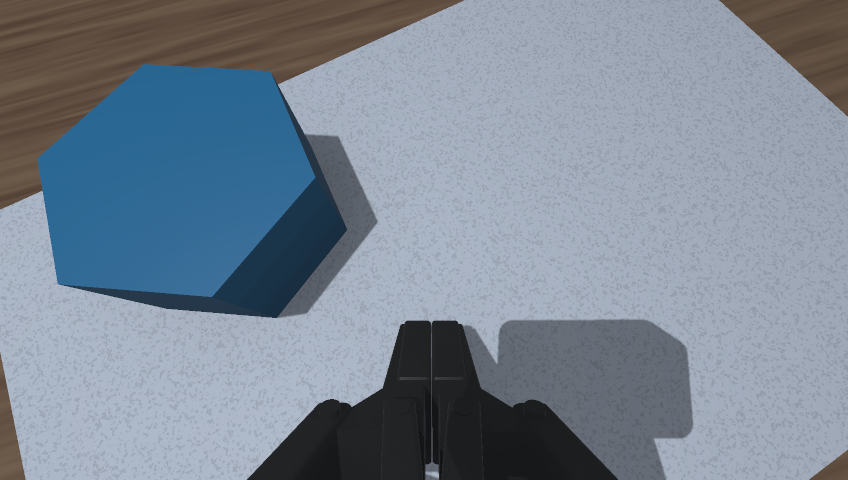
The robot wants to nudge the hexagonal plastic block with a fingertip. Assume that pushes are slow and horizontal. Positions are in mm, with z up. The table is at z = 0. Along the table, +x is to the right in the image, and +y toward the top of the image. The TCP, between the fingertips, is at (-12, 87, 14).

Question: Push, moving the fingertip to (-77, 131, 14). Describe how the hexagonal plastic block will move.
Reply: It slides along with almost no turn.
